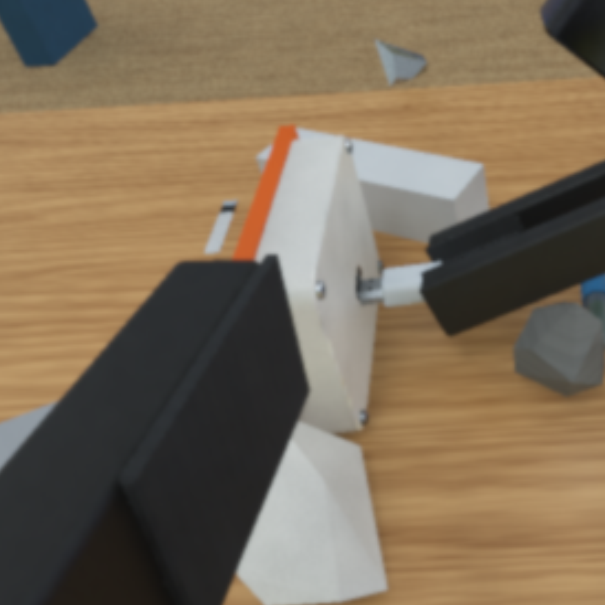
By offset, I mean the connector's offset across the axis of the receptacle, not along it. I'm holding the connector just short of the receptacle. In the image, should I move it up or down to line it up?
up
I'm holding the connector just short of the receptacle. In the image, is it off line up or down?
down
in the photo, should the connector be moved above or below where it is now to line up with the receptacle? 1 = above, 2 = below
1
